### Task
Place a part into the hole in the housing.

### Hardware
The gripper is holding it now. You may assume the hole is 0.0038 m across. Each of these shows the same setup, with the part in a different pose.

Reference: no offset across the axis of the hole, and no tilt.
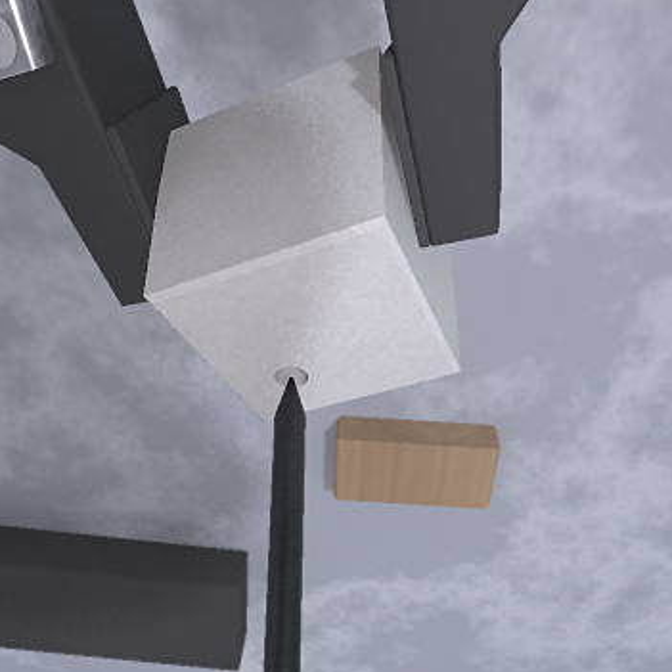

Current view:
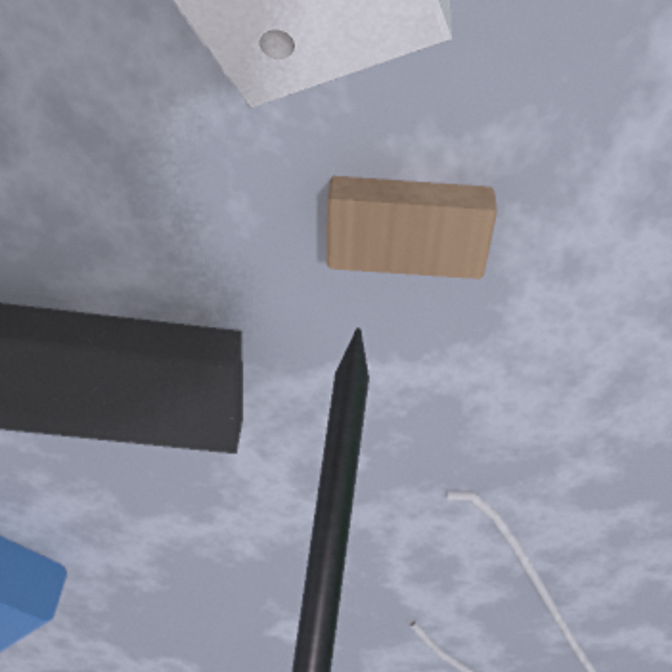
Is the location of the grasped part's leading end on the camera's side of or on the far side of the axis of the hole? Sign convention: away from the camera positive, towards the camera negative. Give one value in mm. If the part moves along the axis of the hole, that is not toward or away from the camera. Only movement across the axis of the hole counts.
+0.5

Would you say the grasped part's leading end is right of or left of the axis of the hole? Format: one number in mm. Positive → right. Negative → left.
+8.4
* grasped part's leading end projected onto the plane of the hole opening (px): [355, 52]
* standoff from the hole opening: 33.3 mm

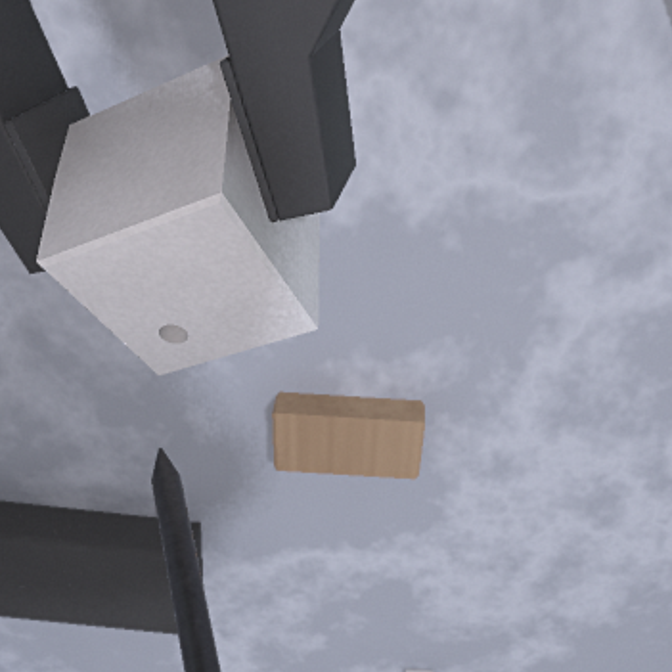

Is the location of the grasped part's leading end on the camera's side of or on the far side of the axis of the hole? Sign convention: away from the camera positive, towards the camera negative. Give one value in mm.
+0.1

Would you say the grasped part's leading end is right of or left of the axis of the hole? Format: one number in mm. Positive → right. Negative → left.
0.0
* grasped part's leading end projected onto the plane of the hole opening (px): [173, 334]
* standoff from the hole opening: 17.4 mm

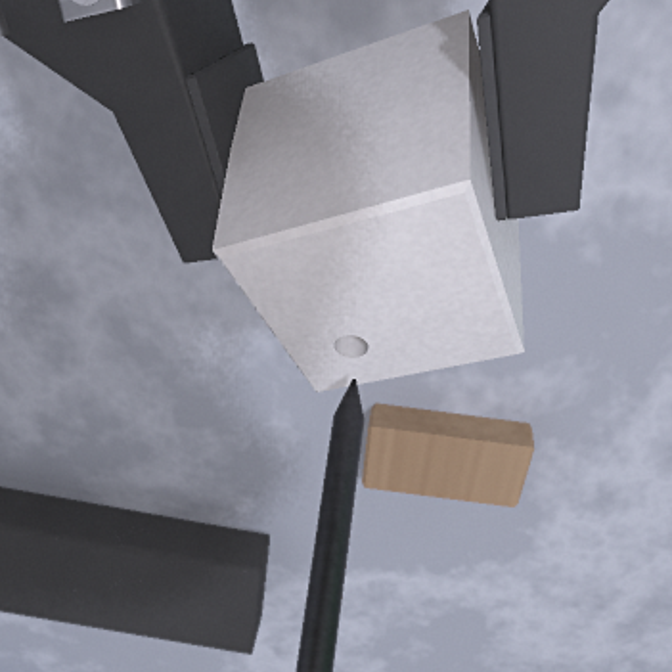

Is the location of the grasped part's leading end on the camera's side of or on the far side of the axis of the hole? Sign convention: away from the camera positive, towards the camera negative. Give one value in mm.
+2.9

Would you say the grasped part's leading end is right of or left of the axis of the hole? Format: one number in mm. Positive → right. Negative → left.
+0.6
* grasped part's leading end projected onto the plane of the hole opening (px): [355, 363]
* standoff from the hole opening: 2.3 mm

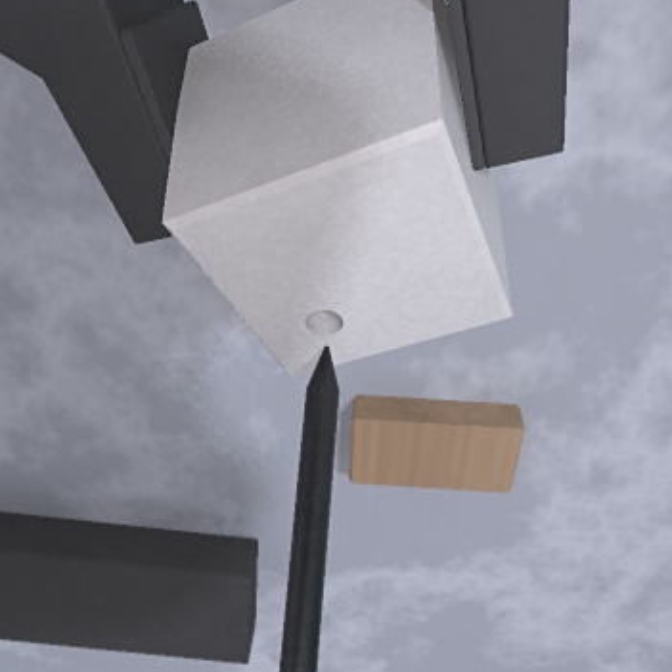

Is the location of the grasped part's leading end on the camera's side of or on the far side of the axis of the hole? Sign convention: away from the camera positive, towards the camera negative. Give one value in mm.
+3.5

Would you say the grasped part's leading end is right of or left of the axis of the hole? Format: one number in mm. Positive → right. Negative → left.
+0.3
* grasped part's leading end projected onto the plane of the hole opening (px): [326, 345]
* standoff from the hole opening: 0.2 mm

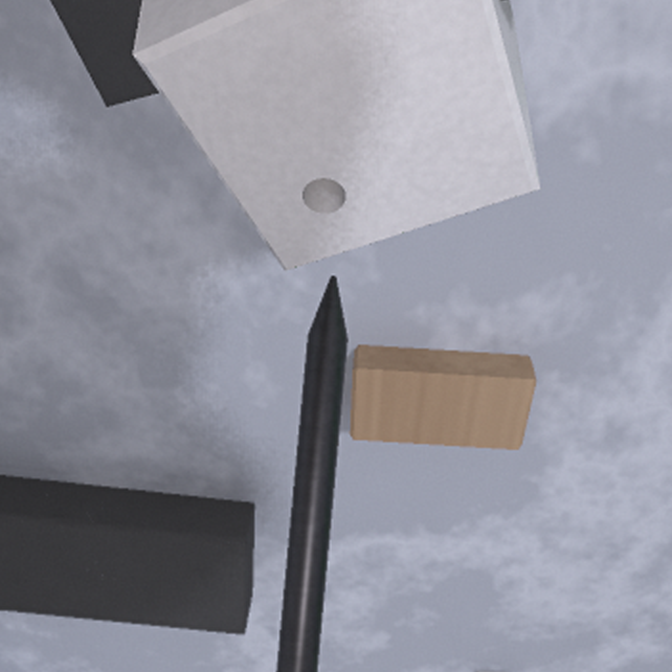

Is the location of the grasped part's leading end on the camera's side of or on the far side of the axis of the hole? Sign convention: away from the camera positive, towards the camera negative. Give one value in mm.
+1.2

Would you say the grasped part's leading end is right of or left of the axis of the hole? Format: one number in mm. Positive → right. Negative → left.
+0.8
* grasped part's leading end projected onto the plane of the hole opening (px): [333, 207]
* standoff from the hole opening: 8.0 mm

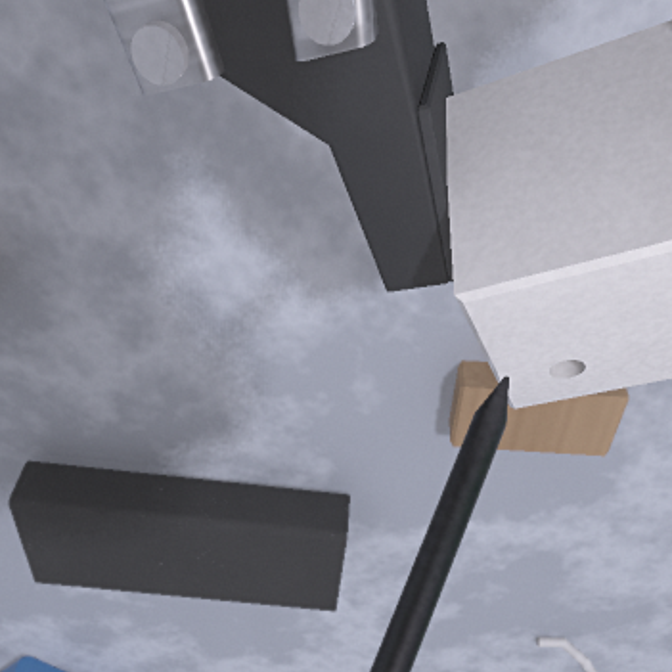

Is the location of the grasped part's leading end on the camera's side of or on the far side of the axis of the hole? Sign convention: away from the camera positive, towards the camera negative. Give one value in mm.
-4.3

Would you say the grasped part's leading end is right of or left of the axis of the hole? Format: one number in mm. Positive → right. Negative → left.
-6.1
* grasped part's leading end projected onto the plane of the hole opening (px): [505, 356]
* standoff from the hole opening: 2.4 mm
